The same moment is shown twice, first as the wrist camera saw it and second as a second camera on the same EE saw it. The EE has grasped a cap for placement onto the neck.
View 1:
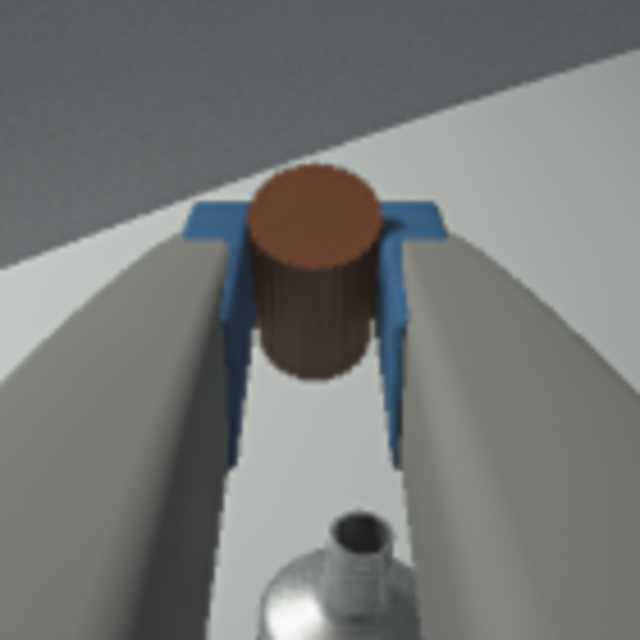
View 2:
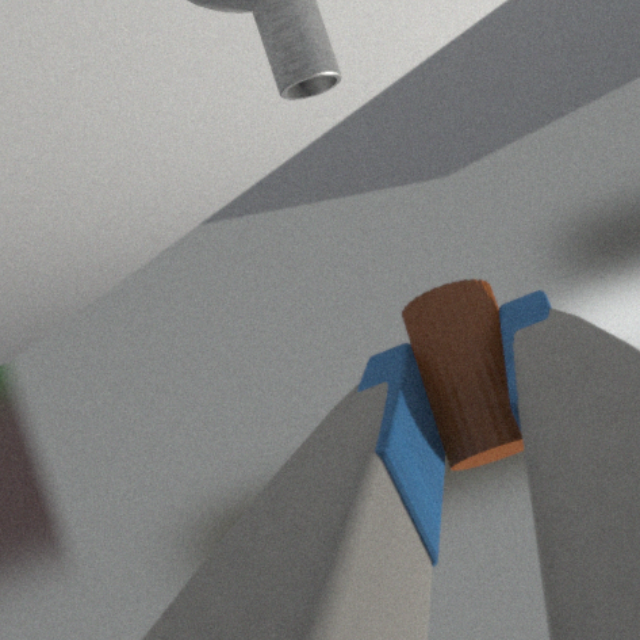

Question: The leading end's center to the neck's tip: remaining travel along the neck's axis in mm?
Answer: 44 mm
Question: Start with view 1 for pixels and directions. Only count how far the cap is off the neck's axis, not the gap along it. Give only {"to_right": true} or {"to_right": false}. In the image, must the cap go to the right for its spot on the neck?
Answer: {"to_right": true}
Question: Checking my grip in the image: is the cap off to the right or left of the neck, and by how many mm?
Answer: Left, 11 mm
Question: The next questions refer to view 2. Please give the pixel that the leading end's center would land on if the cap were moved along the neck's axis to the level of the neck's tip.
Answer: [367, 66]
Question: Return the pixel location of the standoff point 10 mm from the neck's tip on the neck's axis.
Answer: [329, 139]
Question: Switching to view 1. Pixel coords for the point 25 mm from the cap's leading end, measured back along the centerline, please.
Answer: [315, 229]
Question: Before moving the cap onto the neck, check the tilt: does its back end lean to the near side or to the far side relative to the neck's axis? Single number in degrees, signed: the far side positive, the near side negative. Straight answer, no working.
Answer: -21
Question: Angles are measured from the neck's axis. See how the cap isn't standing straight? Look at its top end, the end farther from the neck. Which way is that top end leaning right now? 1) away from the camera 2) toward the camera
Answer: 2
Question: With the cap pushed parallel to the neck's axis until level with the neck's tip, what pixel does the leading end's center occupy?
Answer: [299, 531]
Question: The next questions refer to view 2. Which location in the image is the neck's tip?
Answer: [311, 87]
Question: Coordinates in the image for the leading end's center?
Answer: [446, 301]
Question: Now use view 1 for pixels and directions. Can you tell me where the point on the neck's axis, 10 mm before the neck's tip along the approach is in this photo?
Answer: [367, 496]
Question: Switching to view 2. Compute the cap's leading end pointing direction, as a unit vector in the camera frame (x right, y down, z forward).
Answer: [-0.30, -0.88, 0.36]
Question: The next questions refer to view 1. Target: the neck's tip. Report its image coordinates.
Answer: [361, 534]
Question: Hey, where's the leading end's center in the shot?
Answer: [314, 332]
